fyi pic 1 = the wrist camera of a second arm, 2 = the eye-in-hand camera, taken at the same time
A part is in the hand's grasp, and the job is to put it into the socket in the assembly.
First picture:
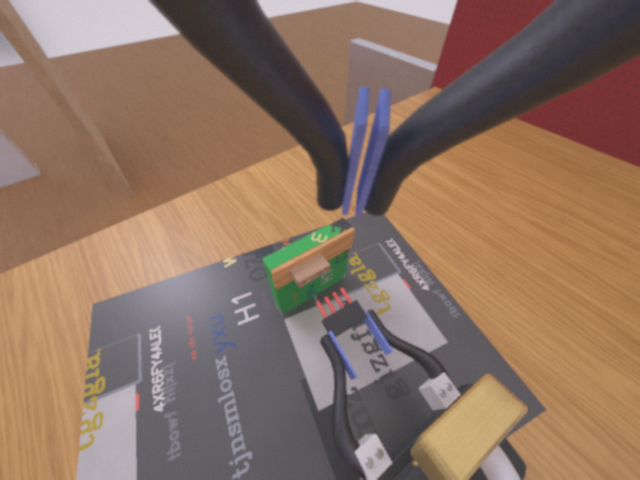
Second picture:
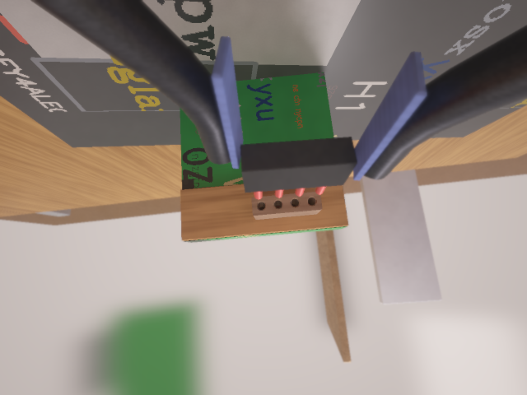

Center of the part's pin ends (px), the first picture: (329, 295)
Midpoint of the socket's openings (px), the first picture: (314, 276)
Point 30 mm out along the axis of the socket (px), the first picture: (334, 302)
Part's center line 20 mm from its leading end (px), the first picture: (342, 316)
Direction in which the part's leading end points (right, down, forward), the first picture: [-0.51, -0.76, 0.41]
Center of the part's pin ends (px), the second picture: (288, 193)
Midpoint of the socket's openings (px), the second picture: (286, 203)
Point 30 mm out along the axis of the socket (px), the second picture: (290, 188)
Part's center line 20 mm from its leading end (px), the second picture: (294, 170)
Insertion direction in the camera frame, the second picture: [0.04, 0.20, 0.98]
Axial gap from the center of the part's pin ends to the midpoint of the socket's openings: 22.5 mm
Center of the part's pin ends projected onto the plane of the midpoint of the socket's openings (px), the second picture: (286, 203)
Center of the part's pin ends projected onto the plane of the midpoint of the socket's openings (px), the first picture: (315, 276)
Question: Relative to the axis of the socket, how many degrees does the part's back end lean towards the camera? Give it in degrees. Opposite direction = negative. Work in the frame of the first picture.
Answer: -8
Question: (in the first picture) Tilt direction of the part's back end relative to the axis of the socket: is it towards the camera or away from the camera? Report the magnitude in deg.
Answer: 8 deg away
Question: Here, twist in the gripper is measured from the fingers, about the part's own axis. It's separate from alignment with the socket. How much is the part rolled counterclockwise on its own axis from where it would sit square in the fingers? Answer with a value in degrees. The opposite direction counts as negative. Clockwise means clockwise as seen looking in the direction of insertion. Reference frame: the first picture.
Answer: 11
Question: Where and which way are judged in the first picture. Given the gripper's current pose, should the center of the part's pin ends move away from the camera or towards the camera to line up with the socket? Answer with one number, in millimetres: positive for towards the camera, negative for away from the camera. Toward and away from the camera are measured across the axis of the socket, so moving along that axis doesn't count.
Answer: -0.1
